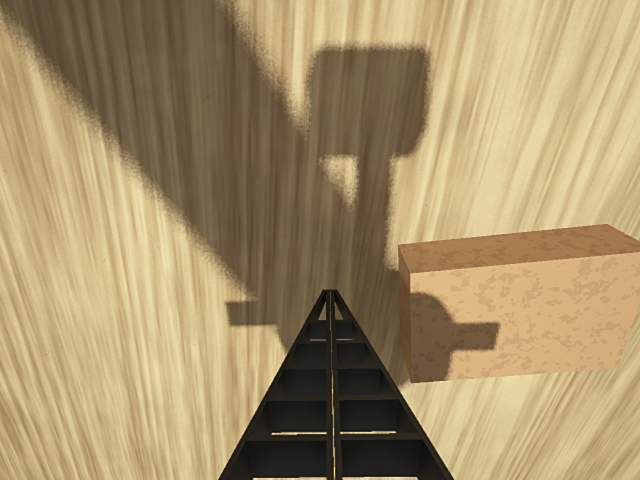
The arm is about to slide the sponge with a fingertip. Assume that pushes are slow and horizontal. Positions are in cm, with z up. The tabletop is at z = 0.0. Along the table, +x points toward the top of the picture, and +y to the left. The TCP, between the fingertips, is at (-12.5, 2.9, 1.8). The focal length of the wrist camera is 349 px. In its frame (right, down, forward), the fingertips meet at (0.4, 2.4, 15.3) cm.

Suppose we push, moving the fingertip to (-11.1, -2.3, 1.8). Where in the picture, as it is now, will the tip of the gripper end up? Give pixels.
(453, 267)

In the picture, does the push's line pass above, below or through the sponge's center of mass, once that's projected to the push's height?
Above it

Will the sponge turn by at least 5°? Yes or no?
Yes
